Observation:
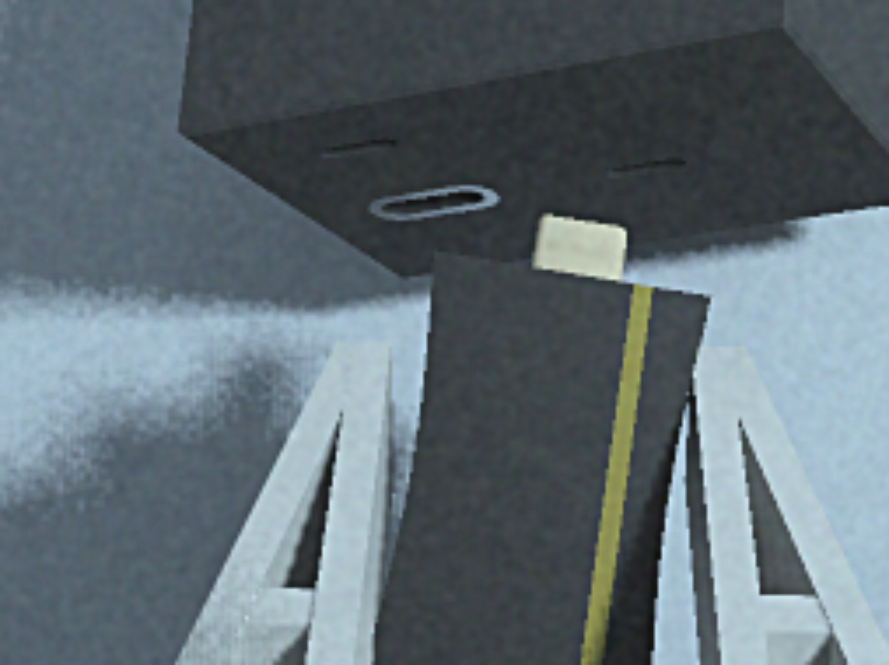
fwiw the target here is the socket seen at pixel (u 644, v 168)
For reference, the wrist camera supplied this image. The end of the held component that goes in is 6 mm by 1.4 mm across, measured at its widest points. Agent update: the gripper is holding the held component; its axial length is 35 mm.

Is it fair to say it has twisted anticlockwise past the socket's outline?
No
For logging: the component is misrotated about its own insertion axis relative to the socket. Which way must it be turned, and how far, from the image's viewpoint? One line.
counterclockwise 25 degrees
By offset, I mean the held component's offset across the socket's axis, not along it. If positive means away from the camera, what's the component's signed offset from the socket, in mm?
-9 mm
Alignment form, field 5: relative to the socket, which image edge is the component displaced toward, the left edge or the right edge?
Left edge
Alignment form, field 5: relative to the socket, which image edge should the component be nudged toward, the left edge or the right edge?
Right edge
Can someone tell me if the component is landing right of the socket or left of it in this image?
It's landing left of it.
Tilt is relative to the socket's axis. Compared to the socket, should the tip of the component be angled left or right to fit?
Left.
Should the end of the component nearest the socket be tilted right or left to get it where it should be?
left
